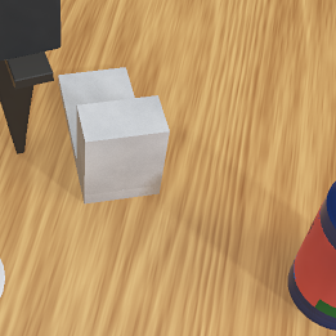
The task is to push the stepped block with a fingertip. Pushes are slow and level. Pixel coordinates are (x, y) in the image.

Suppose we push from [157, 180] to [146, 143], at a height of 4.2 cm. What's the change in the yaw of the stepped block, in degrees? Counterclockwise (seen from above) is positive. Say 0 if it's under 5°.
12
